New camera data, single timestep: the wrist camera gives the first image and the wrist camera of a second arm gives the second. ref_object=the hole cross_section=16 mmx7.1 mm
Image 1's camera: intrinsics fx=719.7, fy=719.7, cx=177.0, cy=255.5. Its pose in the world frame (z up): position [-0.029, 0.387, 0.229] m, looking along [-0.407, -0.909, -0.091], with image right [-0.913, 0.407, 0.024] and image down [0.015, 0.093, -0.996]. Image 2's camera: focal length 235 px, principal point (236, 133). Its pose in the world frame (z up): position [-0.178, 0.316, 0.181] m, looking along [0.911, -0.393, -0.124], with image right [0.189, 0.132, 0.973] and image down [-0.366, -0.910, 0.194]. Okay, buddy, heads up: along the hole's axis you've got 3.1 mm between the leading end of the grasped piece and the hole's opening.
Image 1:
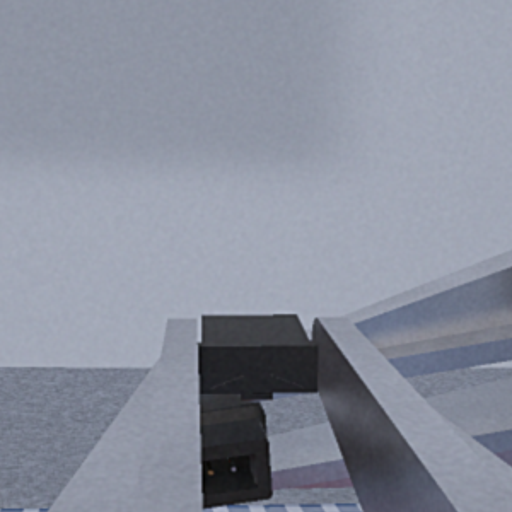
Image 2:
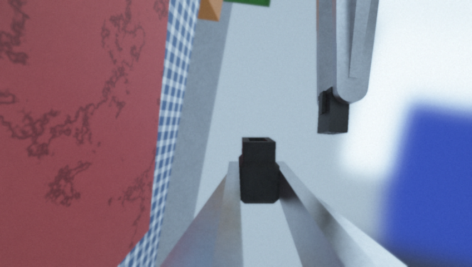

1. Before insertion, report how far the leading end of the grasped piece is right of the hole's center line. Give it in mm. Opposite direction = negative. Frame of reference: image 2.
29.0
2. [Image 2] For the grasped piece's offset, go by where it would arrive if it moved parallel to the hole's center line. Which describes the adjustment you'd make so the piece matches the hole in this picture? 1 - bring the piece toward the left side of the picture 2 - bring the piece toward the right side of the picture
1
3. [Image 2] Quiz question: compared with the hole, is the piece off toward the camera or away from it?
Toward it
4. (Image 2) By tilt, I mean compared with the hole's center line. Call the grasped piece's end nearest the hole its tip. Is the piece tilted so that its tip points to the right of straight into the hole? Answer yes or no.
no
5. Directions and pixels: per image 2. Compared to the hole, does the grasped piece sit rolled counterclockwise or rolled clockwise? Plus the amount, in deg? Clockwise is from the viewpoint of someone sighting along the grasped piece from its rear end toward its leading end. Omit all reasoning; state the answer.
clockwise, 5°
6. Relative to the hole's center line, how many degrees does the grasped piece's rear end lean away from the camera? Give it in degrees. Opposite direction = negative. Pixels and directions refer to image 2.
8
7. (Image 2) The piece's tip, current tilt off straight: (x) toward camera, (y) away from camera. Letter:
x
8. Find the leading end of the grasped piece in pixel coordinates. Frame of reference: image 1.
(248, 333)
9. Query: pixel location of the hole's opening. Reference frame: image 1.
(212, 477)
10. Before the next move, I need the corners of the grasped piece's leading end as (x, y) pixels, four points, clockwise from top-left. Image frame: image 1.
(200, 314), (296, 313), (296, 352), (201, 353)
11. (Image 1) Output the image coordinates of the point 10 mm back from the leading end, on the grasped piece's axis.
(253, 355)
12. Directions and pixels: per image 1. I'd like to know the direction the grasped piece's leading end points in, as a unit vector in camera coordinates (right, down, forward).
[0.02, -0.22, 0.98]
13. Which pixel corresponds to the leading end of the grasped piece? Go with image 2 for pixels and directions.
(331, 133)
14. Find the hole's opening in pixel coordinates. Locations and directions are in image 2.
(257, 139)
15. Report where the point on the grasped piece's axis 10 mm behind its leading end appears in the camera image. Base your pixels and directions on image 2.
(332, 107)
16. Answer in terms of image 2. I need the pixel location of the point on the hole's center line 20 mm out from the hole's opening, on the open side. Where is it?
(257, 91)
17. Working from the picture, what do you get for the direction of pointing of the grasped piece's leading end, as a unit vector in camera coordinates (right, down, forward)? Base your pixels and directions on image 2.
[-0.07, 1.00, -0.04]
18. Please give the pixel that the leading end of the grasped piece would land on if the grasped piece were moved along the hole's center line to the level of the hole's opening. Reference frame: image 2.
(330, 141)
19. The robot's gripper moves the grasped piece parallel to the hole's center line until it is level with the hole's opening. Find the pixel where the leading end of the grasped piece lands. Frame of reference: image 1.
(245, 326)
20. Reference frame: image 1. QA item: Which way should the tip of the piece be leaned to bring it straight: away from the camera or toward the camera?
The tip should be leaned 6° toward the camera.
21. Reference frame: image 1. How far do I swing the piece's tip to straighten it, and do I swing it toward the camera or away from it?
6°, toward the camera
